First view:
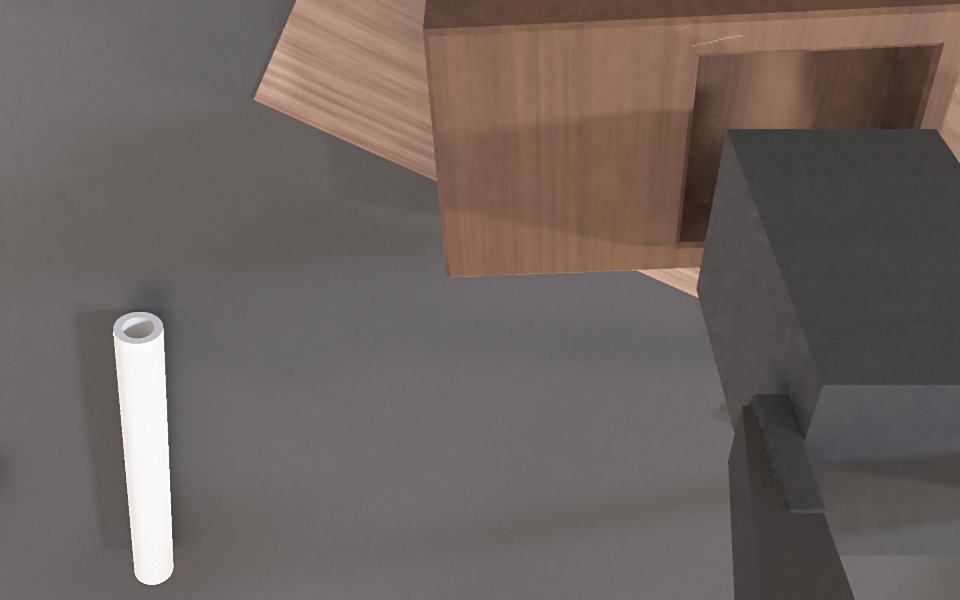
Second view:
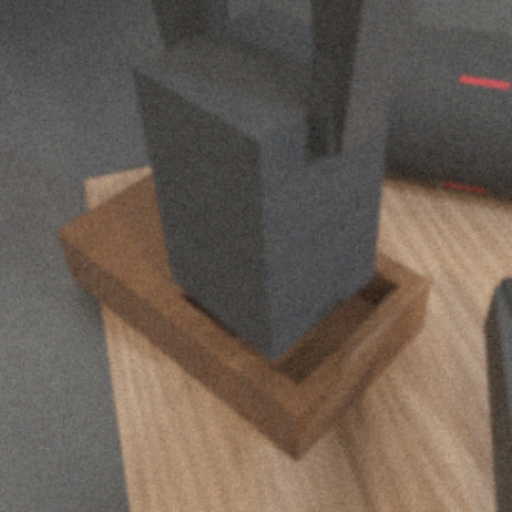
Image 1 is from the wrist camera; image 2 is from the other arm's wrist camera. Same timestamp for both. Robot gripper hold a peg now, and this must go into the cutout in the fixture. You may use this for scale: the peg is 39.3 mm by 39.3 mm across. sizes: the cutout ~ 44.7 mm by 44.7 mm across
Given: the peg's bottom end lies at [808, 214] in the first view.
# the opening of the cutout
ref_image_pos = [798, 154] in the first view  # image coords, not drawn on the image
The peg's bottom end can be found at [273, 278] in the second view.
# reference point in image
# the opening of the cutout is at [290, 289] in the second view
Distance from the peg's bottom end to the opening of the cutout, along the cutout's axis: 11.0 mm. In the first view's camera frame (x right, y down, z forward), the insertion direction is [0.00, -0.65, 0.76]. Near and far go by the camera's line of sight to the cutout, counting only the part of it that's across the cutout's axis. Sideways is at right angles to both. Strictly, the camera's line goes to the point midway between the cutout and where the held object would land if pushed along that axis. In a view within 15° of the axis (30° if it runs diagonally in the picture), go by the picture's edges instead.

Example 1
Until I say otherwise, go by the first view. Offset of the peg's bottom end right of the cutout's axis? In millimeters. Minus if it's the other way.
-3.1

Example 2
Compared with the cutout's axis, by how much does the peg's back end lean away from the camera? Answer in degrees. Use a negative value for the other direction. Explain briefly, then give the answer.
If it were straight, the peg would be seen about 40° from end-on
It's seen about 40° from end-on
Its back end leans 40 - 40 = 0°
Answer: 0

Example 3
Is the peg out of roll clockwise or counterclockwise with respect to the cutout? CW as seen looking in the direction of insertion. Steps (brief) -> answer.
Across its leading end, its midline runs from [710, 214] to [906, 214]
Matched to the cutout, that would run from [709, 218] to [907, 210]
So it's rolled about 3° clockwise
Answer: Clockwise

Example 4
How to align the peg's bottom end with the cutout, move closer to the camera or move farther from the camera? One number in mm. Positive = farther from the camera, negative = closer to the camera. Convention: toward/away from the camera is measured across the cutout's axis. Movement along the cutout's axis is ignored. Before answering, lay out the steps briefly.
The first view: leading end at [808, 214], cutout at [798, 154]
The second view: leading end at [273, 278], cutout at [290, 289]
Let g be the gap along the axis, d the offset away from the first view's camera, and s the offset to the right in the first view
s ≈ -3.1 mm
In the first view it looks 11.8 mm out along the axis: 0.59 g + 0.81 d + 0.01 s = 11.8
In the second view it looks 3.1 mm out along the axis: 0.66 g - 0.72 d - 0.19 s = 3.1
Solving: g = 11.0 mm, d = 6.6 mm
Answer: -6.6
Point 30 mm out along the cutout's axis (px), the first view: [840, 242]
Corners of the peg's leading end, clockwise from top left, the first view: [726, 128], [936, 128], [879, 289], [696, 289]
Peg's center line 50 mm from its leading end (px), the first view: [888, 395]
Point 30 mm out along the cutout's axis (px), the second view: [288, 213]
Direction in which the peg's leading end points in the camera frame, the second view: [0.02, 0.75, 0.67]
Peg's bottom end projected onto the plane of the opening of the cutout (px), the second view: [274, 304]
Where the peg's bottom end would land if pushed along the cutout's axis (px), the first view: [794, 183]
